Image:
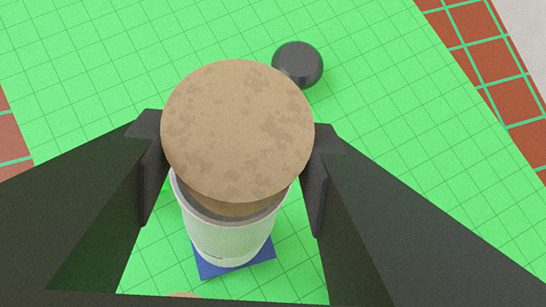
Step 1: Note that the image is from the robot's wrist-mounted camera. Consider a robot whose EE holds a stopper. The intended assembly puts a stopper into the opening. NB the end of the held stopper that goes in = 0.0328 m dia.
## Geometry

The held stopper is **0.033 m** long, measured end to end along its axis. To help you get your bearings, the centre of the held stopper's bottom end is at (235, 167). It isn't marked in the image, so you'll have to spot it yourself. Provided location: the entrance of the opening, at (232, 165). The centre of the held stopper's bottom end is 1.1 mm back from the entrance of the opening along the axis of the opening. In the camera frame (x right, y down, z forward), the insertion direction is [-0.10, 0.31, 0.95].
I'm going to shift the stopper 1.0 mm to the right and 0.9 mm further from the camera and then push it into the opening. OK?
No. That move goes the wrong way. Shift the stopper 1.0 mm to the left and 0.9 mm further from the camera. Then guide it straight in.
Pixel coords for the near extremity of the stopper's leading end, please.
(232, 216)
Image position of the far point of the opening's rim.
(235, 113)
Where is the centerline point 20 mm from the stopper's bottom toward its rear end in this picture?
(237, 145)
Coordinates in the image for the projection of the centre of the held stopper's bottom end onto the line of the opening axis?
(232, 164)
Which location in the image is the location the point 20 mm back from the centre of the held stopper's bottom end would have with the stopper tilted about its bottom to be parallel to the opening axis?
(237, 145)
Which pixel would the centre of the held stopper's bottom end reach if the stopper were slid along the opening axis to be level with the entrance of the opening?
(235, 168)
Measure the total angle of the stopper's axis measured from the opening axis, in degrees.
0
